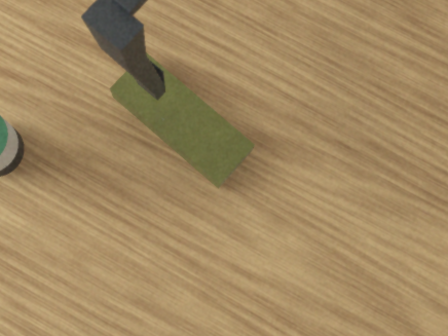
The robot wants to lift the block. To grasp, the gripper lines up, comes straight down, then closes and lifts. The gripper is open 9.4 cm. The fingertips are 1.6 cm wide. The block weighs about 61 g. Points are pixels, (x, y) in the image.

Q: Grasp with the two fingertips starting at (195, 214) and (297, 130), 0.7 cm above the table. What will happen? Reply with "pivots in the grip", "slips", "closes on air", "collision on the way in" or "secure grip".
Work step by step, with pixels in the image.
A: Way in: clear.
The fingers overlap it by 1.1 cm from their tips.
They meet a corner or a slope.
That's too steep for friction to hold.
Answer: slips
